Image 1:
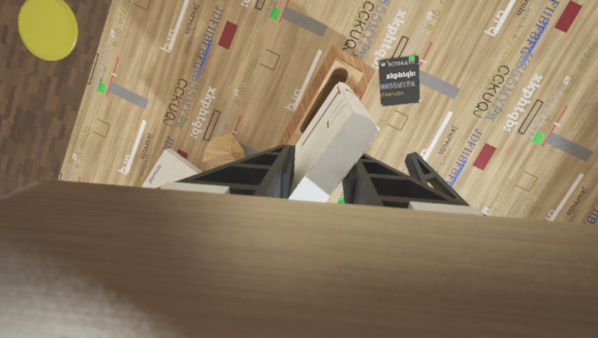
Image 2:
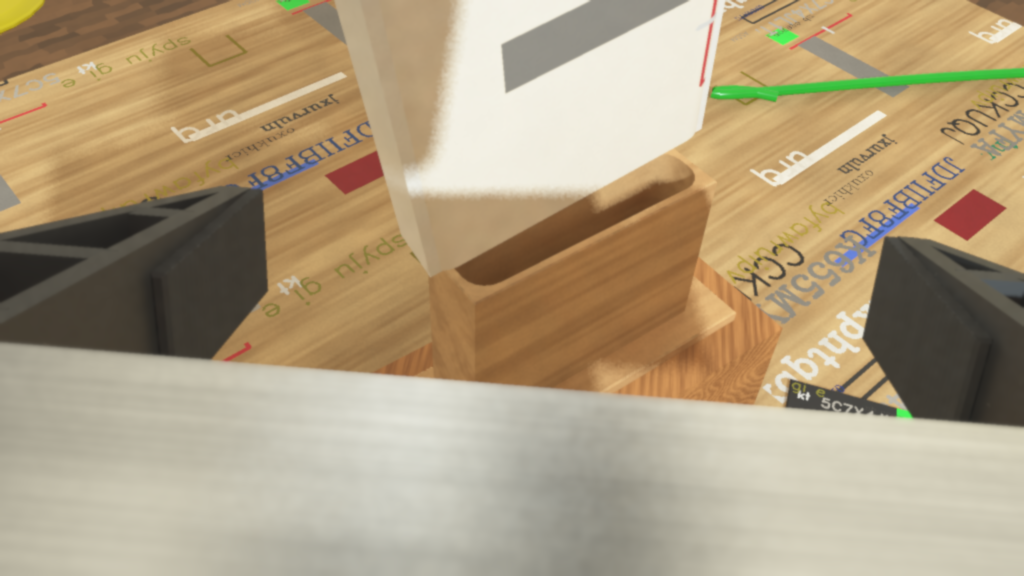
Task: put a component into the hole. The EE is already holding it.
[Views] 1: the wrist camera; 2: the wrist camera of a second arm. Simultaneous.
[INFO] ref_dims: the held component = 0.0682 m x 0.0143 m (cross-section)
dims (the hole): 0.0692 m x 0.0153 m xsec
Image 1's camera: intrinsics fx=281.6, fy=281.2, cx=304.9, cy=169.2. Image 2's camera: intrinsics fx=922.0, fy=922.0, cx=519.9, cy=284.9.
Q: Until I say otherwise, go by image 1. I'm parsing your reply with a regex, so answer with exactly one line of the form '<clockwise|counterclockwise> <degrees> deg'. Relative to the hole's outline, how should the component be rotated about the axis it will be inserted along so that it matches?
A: counterclockwise 4 deg
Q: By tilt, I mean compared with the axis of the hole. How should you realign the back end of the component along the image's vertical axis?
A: Tilt it up
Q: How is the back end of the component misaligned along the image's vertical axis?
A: Tilted down
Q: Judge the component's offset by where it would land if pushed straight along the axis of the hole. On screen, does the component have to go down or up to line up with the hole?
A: Up
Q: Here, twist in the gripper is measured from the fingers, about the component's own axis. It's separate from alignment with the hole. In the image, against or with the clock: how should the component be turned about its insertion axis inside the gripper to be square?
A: against the clock
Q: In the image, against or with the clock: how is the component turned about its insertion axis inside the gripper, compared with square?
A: with the clock
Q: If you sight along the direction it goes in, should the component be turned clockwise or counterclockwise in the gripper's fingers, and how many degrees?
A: Counterclockwise, 30 degrees
